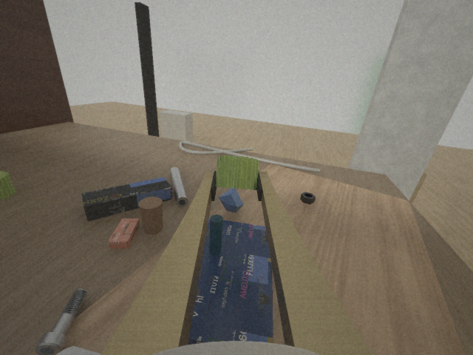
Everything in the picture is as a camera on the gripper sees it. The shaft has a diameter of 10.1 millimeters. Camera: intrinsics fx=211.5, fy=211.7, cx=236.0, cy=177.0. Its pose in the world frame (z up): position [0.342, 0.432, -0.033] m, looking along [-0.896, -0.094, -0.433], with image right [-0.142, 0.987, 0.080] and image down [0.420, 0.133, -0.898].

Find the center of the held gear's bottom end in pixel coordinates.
[235, 188]
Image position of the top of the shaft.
[216, 218]
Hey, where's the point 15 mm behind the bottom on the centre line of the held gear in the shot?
[237, 169]
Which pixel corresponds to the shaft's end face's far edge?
[217, 214]
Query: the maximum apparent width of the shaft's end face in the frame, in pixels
13 px
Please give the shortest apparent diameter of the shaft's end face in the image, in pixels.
8 px
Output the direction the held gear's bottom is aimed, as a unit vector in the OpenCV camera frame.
[-0.08, 1.00, -0.05]
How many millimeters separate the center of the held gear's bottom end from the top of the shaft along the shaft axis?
23 mm
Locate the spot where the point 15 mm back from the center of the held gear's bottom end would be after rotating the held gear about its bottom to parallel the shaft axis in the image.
[237, 170]
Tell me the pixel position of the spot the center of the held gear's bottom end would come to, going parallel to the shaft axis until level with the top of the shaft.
[233, 212]
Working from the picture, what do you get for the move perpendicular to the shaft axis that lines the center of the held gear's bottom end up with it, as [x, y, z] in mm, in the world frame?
[11.4, -11.7, 0.0]
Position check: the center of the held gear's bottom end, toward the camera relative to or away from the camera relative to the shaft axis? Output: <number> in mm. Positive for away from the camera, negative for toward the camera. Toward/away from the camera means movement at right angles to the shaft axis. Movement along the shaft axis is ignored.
10
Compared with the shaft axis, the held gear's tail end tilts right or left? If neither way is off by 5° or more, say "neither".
neither
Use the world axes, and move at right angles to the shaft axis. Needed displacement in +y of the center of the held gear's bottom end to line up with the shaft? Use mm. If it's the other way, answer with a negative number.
-12
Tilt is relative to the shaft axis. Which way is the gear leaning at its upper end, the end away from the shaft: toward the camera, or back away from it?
Back away from it
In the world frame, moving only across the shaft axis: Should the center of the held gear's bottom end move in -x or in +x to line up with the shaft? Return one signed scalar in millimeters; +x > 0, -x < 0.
11
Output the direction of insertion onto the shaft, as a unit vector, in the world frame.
[0.00, 0.00, -1.00]
